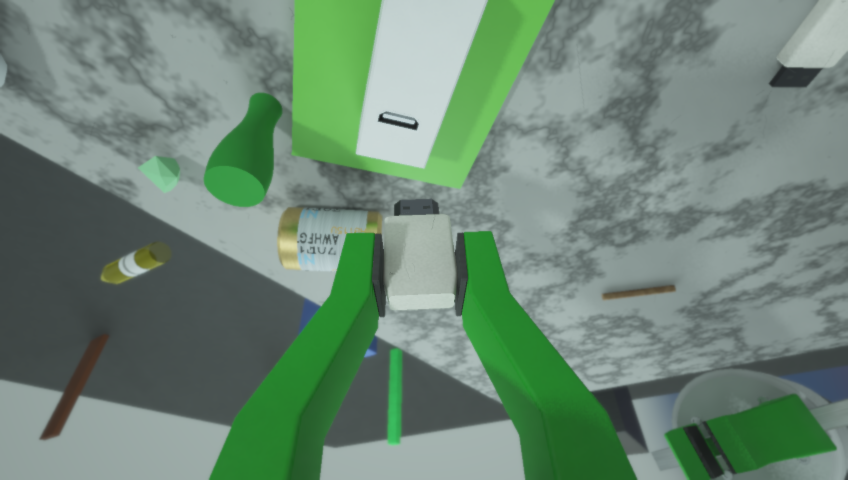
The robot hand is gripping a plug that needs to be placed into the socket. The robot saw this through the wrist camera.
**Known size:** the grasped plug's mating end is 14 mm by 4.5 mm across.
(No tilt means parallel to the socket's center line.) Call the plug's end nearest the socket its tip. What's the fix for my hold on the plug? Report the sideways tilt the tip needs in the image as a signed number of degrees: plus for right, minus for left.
2°

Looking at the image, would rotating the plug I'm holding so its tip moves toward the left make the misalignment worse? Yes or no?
Yes

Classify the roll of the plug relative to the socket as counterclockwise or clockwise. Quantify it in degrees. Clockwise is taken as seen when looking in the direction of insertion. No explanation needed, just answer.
16 degrees counterclockwise

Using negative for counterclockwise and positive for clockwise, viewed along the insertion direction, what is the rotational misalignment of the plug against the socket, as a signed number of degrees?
-16°

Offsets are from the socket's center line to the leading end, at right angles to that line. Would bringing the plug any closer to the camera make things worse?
No

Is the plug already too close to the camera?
No

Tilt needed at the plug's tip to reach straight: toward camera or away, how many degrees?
Toward, 6°
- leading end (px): (416, 204)
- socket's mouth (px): (399, 120)
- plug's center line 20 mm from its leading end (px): (418, 250)
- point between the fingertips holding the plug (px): (419, 253)
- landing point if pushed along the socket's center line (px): (415, 137)
